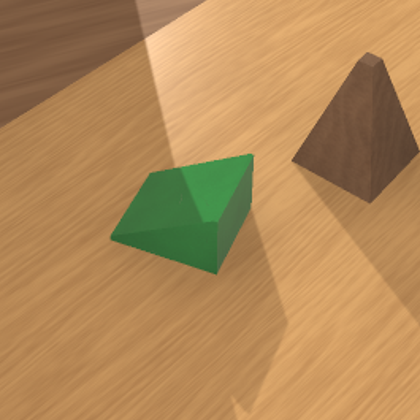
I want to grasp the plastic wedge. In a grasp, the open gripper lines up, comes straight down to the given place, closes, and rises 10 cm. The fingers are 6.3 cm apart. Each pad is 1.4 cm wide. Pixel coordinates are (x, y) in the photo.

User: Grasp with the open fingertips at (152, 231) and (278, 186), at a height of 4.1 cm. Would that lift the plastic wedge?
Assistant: No
